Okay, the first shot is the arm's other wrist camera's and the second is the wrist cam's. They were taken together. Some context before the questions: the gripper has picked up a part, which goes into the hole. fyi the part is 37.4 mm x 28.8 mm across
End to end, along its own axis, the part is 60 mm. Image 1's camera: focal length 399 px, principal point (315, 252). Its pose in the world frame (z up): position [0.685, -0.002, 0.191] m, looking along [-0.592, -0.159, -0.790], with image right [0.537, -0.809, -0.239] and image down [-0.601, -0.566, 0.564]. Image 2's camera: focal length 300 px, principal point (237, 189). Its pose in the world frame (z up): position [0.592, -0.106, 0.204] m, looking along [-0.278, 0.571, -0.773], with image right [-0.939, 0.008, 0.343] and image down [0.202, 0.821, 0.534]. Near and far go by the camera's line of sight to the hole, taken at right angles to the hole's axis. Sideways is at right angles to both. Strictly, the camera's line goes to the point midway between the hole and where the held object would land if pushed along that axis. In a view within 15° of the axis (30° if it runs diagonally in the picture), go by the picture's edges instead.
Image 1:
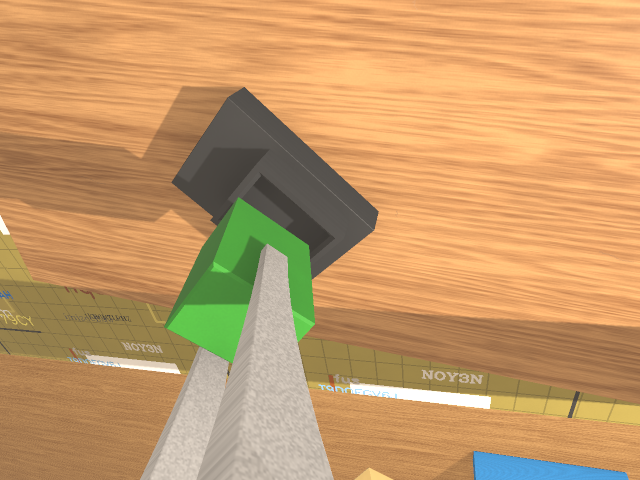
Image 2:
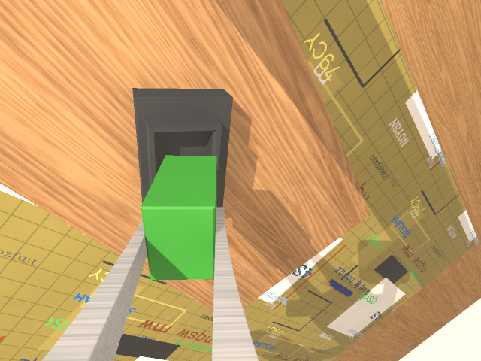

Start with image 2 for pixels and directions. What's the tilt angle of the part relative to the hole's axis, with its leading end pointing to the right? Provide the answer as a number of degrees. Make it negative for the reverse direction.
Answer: 14.2
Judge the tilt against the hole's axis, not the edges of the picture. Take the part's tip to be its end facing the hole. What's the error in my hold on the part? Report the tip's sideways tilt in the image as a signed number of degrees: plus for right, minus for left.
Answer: 14.2°
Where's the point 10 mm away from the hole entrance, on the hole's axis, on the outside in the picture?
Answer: (189, 173)
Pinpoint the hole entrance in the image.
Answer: (186, 165)
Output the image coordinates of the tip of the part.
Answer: (192, 184)
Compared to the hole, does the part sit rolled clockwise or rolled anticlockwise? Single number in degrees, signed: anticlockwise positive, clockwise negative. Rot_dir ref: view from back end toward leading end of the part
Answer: 2.9
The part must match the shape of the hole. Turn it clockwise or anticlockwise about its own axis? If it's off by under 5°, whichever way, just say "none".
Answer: none
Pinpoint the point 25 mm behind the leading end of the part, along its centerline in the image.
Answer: (188, 205)
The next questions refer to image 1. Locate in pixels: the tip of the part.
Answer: (256, 245)
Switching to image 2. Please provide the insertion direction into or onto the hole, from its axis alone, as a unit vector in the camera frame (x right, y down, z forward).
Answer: [-0.34, -0.53, 0.77]
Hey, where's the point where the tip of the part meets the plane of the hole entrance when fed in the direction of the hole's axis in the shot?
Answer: (186, 170)
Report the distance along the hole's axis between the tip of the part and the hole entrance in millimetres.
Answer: 18 mm
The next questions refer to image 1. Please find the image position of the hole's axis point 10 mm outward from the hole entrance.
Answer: (267, 240)
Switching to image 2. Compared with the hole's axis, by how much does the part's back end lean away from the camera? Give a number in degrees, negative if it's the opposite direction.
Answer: -12.9
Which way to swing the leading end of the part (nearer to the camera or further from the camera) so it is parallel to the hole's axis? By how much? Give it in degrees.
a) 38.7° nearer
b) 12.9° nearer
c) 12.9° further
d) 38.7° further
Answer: b
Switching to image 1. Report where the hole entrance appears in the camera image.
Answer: (274, 229)
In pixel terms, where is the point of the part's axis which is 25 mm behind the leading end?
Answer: (250, 272)
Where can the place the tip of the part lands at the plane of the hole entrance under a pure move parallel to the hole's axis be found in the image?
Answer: (269, 224)
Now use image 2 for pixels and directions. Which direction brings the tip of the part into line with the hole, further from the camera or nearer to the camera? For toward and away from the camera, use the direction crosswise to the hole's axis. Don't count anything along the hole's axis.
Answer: nearer
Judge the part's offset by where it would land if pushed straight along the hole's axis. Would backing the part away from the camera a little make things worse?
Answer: Yes
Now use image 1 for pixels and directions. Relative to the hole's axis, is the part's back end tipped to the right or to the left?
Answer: right
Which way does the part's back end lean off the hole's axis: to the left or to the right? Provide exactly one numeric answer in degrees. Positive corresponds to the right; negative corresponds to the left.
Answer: 9.4
